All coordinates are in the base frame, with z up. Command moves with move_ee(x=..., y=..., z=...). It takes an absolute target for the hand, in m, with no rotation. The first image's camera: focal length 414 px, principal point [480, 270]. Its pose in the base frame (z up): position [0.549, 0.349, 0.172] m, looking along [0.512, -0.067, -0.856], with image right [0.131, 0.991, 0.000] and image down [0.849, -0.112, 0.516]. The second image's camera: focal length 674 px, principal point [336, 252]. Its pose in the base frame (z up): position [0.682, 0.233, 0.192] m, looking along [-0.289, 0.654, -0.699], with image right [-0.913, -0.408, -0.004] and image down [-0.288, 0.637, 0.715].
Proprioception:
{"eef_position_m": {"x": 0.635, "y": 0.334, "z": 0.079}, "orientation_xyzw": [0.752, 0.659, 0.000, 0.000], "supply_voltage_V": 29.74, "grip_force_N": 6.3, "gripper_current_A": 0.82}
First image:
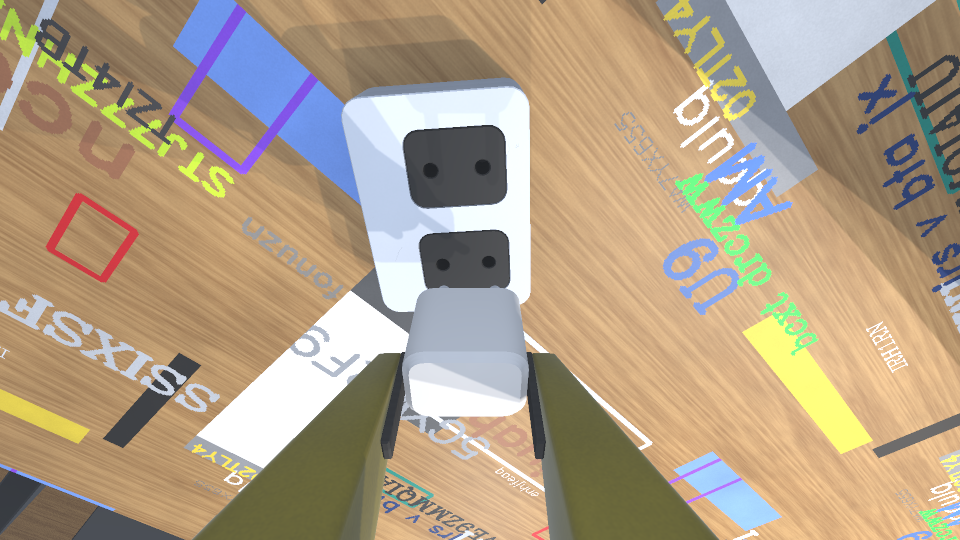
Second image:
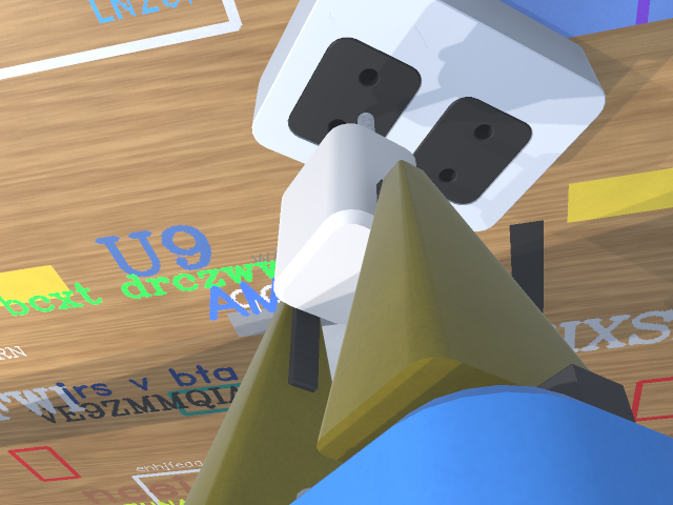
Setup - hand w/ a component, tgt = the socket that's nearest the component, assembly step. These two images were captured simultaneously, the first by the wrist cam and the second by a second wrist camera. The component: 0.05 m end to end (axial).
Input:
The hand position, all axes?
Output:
{"x": 0.635, "y": 0.334, "z": 0.079}

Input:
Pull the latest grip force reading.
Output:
6.3 N

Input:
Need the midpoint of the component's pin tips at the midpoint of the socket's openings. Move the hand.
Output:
move_ee(x=0.634, y=0.332, z=0.061)
